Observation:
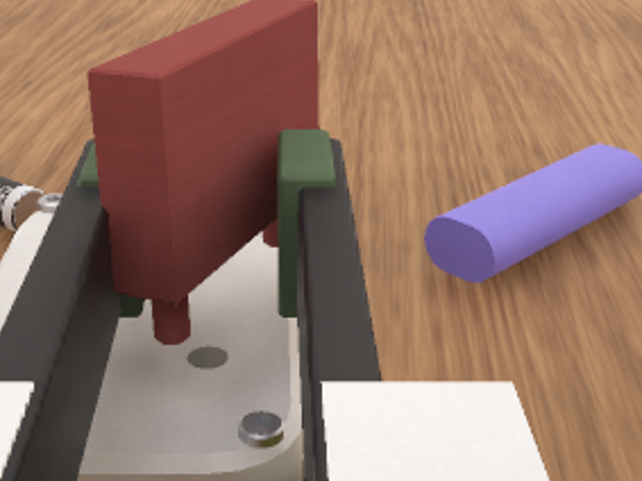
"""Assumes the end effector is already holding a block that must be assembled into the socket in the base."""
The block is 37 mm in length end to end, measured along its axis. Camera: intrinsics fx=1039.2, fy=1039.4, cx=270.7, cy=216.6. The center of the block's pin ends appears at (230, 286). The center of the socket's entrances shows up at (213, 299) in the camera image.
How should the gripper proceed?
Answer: Tilt the block's rear end 2.4° toward the viewer, pivoting on its leading end. Roll it 25.1° anticlockwise, as seen from its rear end. Move the block 2 mm to the left and 8 mm away from the viewer. Then push it straight in.
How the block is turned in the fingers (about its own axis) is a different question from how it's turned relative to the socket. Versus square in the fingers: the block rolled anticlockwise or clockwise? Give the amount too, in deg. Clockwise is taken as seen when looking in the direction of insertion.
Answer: clockwise, 25.1°
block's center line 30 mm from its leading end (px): (219, 84)
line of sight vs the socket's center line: 60.8°
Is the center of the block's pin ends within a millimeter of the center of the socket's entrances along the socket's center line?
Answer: no
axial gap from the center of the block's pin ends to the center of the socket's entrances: 6 mm
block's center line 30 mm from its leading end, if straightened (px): (226, 86)
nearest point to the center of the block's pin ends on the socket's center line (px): (212, 262)
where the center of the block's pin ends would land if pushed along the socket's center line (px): (230, 324)
